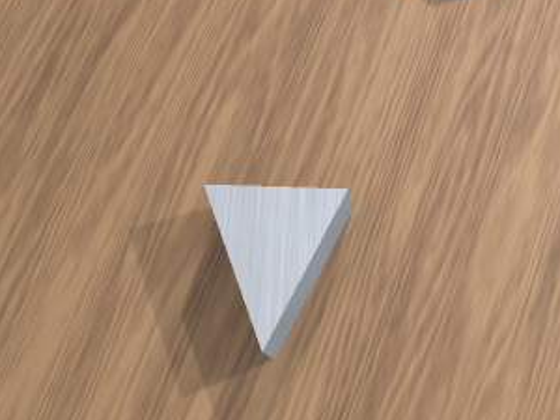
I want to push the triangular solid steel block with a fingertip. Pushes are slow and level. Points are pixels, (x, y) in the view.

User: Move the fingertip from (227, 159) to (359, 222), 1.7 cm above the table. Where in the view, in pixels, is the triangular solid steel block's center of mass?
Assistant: (277, 248)

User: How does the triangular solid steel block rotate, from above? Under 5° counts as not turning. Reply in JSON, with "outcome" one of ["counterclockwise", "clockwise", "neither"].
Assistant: {"outcome": "clockwise"}
